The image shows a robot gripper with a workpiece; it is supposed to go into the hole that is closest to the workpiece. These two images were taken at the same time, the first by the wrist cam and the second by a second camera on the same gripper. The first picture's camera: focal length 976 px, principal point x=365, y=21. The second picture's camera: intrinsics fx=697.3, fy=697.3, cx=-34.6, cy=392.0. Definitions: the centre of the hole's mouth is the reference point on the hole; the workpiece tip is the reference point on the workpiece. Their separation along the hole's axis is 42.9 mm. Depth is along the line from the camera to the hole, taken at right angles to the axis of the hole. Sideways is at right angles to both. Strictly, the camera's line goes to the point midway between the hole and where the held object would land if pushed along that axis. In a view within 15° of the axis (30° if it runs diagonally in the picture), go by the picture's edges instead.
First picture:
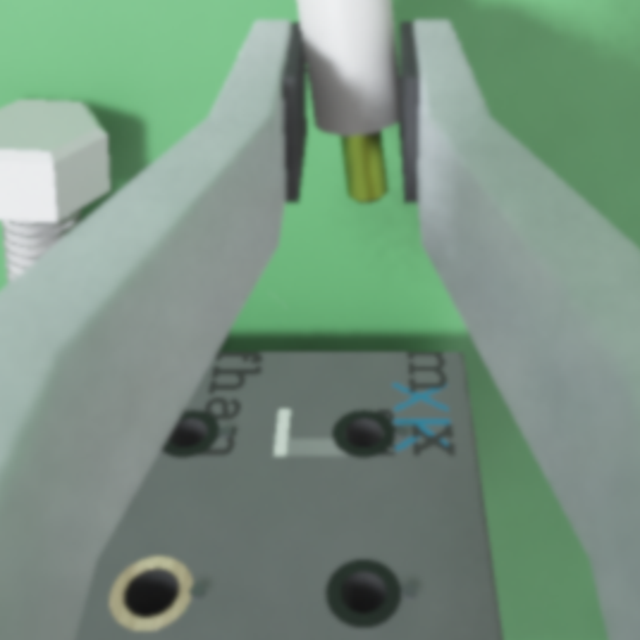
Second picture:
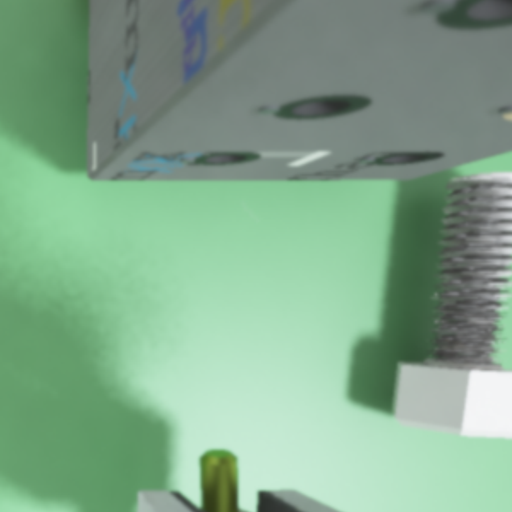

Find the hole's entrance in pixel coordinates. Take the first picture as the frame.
x=363, y=433
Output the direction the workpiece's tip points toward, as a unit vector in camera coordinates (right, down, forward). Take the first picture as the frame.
[0.11, 0.96, 0.25]
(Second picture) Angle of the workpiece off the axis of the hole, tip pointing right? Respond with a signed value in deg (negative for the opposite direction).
-4
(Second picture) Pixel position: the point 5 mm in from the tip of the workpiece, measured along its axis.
x=219, y=484
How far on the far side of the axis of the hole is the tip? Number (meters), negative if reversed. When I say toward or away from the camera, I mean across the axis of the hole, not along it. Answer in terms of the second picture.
-0.0033
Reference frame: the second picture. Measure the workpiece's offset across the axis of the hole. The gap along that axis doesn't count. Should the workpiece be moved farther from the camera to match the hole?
Yes
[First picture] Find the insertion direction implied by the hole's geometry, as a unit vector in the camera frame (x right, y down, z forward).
[0.00, 0.93, 0.36]
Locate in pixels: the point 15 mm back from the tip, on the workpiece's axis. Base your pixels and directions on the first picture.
x=355, y=89
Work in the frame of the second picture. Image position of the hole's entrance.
x=225, y=158
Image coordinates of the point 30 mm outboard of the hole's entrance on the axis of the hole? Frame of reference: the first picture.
x=363, y=264
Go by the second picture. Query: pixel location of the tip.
x=218, y=452
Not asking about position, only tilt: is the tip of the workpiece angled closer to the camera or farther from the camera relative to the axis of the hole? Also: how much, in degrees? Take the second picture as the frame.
9 degrees closer
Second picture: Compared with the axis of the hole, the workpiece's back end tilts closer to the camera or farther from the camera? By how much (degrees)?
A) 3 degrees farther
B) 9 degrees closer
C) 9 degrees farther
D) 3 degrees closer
C
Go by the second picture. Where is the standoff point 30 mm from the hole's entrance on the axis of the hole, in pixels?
x=217, y=364
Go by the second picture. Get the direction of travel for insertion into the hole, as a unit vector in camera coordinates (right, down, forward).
[0.00, -0.99, -0.12]
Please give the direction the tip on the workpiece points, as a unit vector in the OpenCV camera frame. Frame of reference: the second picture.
[-0.11, -0.96, -0.24]
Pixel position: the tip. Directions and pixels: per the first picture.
x=368, y=197
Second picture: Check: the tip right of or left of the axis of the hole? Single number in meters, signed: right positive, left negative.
0.0006
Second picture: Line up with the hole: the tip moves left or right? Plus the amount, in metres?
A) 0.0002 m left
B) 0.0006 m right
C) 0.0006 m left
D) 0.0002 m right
C
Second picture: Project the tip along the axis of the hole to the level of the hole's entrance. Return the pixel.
x=230, y=153
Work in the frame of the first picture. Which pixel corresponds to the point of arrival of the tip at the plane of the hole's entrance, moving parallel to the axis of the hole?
x=368, y=450
